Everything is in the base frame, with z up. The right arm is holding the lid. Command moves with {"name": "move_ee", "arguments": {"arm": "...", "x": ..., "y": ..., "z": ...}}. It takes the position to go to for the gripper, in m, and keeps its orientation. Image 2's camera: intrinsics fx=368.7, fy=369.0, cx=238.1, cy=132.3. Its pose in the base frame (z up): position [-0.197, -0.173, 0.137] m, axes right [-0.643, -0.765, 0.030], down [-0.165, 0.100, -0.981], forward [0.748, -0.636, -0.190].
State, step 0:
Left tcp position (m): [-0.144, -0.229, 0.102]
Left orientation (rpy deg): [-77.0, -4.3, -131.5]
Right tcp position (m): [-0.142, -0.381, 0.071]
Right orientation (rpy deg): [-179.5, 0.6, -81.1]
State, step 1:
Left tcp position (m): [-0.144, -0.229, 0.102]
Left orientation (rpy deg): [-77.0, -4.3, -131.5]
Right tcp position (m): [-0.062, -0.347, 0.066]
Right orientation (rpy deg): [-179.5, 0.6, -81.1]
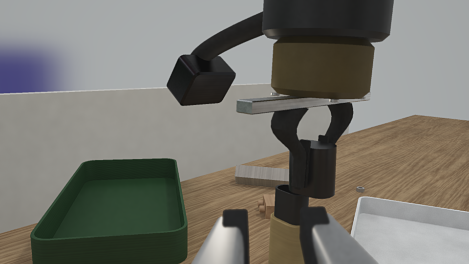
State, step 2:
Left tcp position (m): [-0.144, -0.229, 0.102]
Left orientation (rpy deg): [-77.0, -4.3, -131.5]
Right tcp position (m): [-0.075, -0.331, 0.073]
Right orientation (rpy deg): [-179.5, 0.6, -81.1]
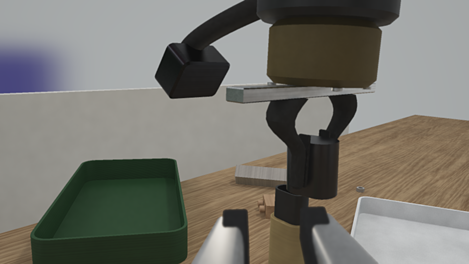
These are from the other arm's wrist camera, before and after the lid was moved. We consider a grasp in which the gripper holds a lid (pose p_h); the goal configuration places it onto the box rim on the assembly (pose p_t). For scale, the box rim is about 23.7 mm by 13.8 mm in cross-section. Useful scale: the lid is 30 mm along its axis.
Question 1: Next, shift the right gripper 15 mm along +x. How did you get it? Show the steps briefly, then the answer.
Now at [-0.075, -0.331, 0.073]
Move by [0.015, 0.000, 0.000]
x: -0.075 + 0.015 = -0.060
y: -0.331 + 0.000 = -0.331
z: 0.073 + 0.000 = 0.073
So: {"name": "move_ee", "arguments": {"arm": "right", "x": -0.060, "y": -0.331, "z": 0.073}}
